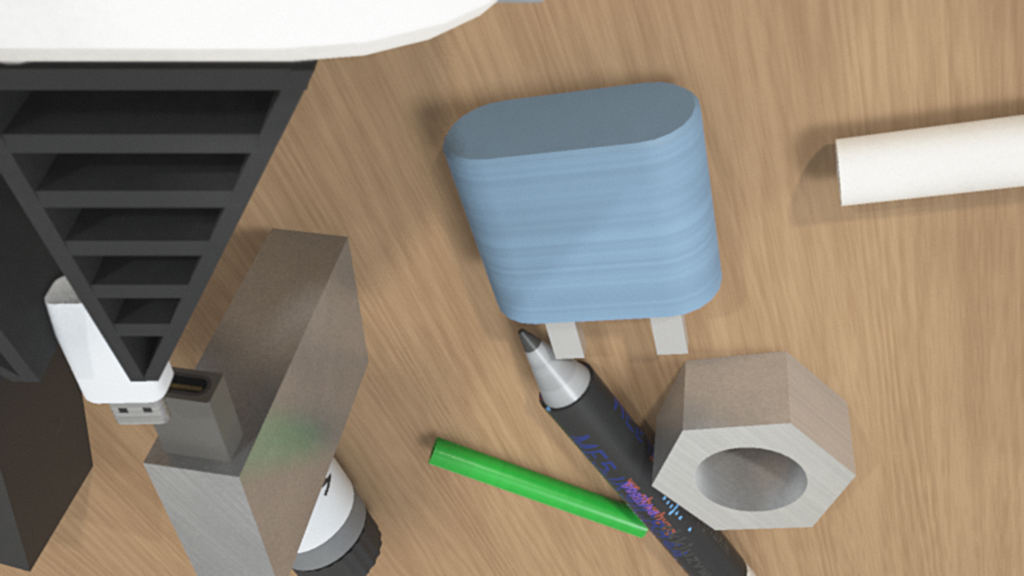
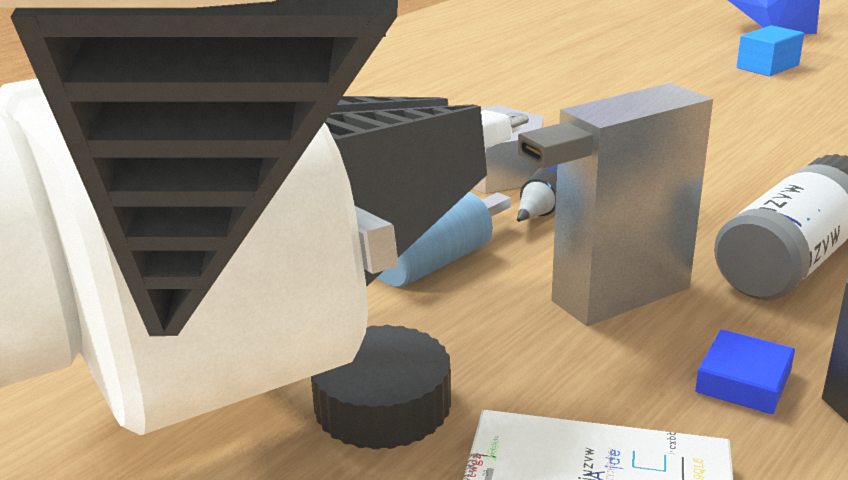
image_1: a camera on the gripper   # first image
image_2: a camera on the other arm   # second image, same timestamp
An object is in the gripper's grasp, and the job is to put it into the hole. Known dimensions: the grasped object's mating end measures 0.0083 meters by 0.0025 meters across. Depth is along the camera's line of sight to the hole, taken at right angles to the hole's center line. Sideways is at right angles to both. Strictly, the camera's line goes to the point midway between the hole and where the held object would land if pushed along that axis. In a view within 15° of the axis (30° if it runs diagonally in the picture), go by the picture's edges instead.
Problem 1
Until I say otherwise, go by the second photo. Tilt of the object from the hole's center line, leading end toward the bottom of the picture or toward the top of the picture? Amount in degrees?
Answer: up, 5°
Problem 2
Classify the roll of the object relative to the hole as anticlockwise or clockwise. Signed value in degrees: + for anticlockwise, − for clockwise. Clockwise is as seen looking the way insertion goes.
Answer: 10
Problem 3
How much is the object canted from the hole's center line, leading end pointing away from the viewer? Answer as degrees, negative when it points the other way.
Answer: 0
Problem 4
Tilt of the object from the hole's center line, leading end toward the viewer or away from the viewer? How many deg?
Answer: 0°
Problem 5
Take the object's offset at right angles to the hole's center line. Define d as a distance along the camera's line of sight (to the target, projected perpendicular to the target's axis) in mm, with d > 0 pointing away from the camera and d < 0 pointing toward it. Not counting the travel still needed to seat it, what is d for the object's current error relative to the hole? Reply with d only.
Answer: -5
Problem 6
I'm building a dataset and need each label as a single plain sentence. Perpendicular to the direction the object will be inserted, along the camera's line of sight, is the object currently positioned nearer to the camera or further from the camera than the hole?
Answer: It is positioned nearer to the camera.
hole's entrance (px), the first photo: [181, 383]
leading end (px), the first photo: [144, 419]
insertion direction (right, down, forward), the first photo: [0.00, 0.72, 0.70]
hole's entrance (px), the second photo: [531, 150]
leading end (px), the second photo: [519, 116]
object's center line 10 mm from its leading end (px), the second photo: [489, 127]
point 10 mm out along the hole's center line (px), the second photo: [500, 158]
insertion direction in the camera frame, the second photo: [0.86, -0.26, 0.43]
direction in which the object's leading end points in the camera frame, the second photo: [0.84, -0.34, 0.43]
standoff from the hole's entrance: 4 mm
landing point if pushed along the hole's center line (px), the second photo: [532, 113]
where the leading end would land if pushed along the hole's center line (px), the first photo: [151, 435]
